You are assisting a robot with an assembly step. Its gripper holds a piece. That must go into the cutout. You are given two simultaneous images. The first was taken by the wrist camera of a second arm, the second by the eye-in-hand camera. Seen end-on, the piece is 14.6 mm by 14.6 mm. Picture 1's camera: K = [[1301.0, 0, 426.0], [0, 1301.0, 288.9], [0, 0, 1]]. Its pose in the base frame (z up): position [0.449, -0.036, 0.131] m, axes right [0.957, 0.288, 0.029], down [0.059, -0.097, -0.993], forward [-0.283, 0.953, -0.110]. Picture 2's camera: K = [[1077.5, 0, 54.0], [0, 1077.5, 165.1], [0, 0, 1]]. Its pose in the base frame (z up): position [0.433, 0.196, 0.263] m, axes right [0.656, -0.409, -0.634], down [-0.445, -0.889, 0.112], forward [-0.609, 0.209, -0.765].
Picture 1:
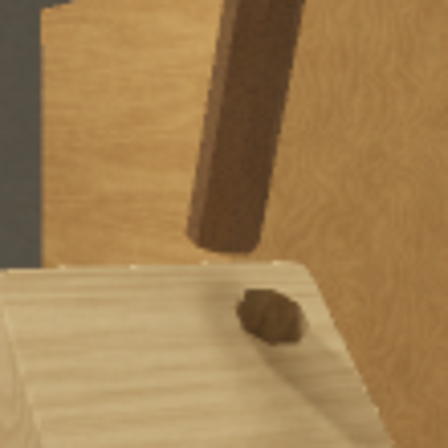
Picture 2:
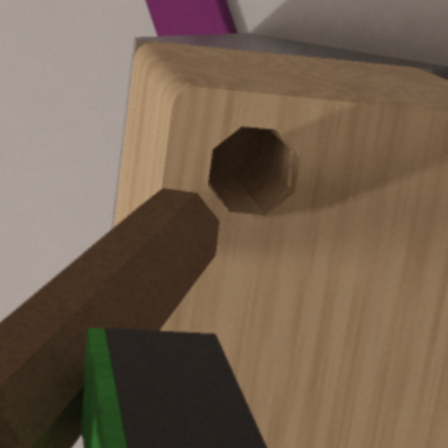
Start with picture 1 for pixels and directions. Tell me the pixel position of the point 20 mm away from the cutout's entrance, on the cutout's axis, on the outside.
[302, 251]
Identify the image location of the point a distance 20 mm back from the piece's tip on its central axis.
[237, 152]
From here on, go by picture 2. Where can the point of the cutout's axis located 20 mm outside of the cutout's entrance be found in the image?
[279, 200]
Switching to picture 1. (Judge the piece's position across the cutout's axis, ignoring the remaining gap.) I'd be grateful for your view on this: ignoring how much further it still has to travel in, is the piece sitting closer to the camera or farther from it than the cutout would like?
farther
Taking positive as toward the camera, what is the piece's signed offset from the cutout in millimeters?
-5.7 mm
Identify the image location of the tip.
[222, 240]
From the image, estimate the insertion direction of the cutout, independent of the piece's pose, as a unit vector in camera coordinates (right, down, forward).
[-0.39, 0.68, 0.63]
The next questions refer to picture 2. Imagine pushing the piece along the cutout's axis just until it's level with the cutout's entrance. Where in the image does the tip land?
[168, 216]
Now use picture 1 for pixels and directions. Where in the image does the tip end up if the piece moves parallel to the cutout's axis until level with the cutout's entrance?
[210, 270]
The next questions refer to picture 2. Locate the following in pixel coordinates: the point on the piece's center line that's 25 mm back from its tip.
[138, 270]
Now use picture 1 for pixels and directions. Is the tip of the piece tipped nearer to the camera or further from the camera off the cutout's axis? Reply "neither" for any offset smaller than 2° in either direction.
Nearer
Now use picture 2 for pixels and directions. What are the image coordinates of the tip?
[175, 231]
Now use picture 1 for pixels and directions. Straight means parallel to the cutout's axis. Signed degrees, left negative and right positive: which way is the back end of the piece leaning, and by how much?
-12°
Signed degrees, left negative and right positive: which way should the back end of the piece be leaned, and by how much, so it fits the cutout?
+12°
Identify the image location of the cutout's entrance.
[272, 316]
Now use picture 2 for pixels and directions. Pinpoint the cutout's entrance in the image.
[253, 171]
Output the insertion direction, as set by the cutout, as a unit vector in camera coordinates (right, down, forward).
[-0.03, -0.23, 0.97]
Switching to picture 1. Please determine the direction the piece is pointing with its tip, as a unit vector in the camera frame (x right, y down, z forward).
[-0.22, 0.90, 0.39]
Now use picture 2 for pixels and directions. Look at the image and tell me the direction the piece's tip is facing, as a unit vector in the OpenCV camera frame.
[0.33, -0.18, 0.93]
